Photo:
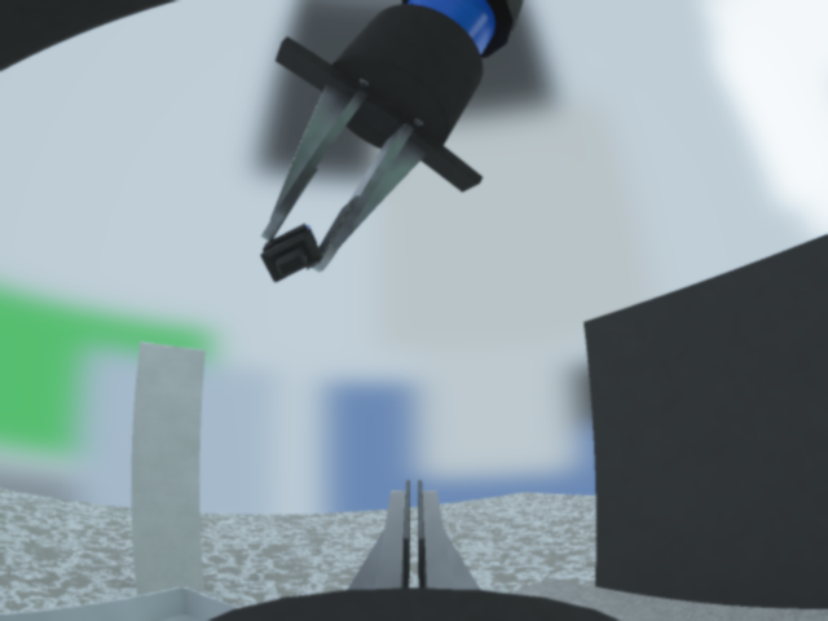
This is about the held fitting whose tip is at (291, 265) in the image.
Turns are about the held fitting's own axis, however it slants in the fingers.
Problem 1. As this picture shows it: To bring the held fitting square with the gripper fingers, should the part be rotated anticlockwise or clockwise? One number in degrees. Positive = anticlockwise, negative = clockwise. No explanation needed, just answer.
31
